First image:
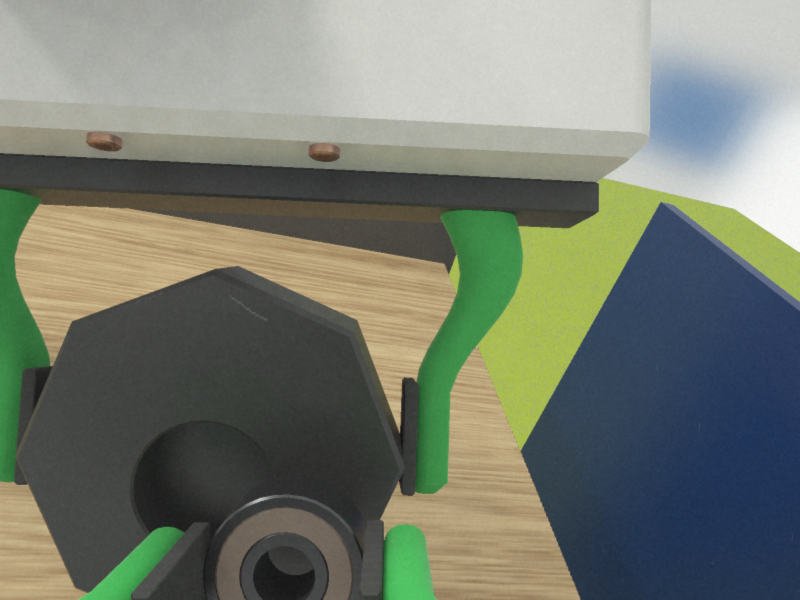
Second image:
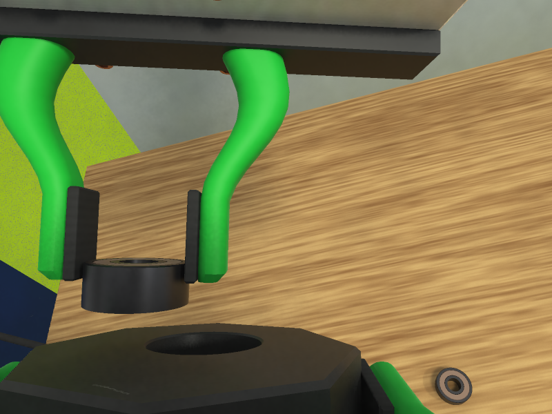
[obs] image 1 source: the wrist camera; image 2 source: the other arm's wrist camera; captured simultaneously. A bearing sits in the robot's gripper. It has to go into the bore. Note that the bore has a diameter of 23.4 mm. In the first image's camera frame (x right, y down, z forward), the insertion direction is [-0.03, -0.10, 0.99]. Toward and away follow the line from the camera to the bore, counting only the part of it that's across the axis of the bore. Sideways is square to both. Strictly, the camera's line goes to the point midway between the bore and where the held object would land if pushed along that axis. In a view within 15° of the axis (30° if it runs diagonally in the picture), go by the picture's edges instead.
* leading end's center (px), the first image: (295, 547)
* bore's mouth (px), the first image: (204, 491)
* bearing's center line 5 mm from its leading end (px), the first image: (289, 562)
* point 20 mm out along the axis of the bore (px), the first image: (155, 560)
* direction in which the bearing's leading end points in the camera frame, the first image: [-0.01, 0.00, 1.00]
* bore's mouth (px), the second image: (205, 341)
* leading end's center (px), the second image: (137, 302)
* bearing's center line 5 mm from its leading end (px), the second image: (138, 280)
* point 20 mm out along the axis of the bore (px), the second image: (207, 244)
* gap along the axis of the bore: 7.4 mm
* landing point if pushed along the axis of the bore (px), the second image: (135, 337)
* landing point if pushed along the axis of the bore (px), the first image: (302, 523)
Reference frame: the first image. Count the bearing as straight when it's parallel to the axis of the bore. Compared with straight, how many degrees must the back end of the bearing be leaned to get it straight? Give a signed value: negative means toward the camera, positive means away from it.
+4°
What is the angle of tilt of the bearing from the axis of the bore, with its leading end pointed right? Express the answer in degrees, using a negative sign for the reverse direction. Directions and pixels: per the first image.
+4
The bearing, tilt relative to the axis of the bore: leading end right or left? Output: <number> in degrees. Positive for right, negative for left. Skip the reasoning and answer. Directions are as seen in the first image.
+4
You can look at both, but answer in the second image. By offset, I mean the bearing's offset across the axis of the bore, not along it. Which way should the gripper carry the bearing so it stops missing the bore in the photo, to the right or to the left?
It should carry it to the right.
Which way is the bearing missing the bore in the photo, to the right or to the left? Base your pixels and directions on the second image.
It's missing it to the left.
